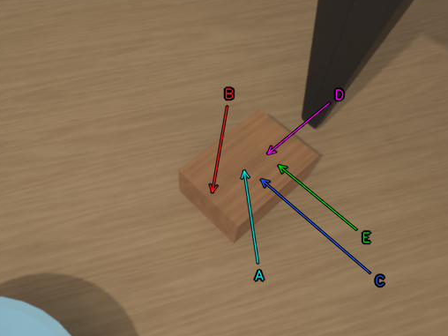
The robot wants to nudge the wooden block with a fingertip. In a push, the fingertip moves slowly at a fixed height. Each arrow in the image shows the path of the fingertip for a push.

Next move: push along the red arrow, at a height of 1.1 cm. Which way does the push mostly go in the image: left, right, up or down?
down

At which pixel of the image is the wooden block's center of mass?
(246, 173)

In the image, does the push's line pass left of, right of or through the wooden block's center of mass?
Left of it

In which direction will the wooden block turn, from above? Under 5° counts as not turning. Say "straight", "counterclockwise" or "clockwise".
counterclockwise
